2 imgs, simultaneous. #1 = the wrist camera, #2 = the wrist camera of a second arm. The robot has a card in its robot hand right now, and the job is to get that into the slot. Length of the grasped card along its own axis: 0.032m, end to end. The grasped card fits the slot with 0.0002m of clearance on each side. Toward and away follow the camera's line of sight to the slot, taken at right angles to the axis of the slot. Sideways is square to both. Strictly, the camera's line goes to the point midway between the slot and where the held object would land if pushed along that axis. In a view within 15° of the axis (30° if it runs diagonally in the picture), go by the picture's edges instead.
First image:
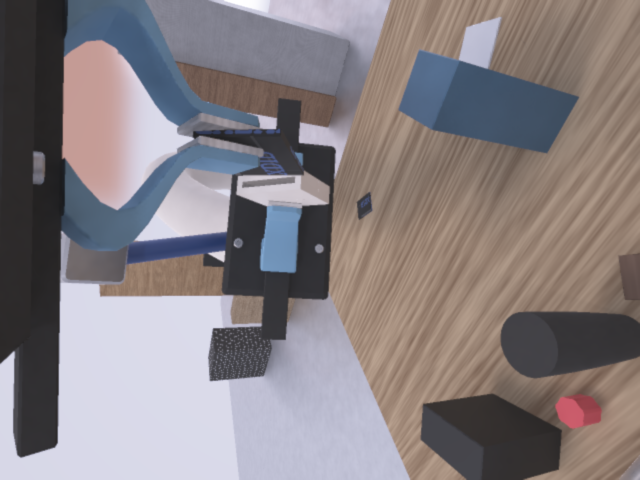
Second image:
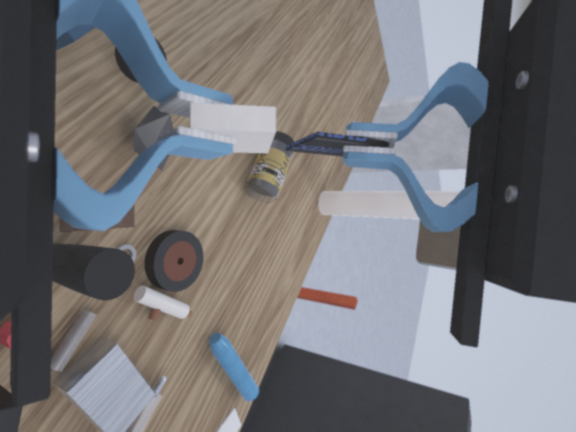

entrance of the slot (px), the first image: (267, 182)
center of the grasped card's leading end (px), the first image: (269, 172)
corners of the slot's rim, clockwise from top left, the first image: (242, 181), (295, 176), (294, 182), (242, 187)
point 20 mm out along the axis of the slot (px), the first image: (233, 165)
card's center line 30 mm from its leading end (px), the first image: (238, 136)
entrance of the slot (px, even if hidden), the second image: (271, 133)
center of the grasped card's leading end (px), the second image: (299, 142)
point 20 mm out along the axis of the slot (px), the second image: (329, 135)
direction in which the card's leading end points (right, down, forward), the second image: [-0.89, 0.00, -0.45]
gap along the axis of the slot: 11.2 mm
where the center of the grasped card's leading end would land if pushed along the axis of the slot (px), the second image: (269, 140)
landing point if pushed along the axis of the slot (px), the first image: (287, 181)
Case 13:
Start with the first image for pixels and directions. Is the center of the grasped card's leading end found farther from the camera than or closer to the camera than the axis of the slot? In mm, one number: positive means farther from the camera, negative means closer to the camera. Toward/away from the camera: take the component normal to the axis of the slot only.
-8.0
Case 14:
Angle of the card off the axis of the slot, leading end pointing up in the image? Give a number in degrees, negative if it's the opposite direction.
-9
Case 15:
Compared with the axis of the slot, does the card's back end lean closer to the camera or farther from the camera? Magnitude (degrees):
closer, 16°
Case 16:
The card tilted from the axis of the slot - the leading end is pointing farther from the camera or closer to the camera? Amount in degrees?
farther, 16°
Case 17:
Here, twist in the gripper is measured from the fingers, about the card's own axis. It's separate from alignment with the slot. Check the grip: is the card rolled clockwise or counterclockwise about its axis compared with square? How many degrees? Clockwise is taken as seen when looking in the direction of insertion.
clockwise, 2°
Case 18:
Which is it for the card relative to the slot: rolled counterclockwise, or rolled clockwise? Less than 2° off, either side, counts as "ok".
ok
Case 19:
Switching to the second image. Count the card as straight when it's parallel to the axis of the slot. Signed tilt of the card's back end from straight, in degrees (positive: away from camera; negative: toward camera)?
+18°
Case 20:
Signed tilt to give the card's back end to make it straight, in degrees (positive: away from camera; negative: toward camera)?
-18°
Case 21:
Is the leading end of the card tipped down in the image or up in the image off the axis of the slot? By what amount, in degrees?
up, 4°
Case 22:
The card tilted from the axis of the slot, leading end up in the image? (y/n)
yes
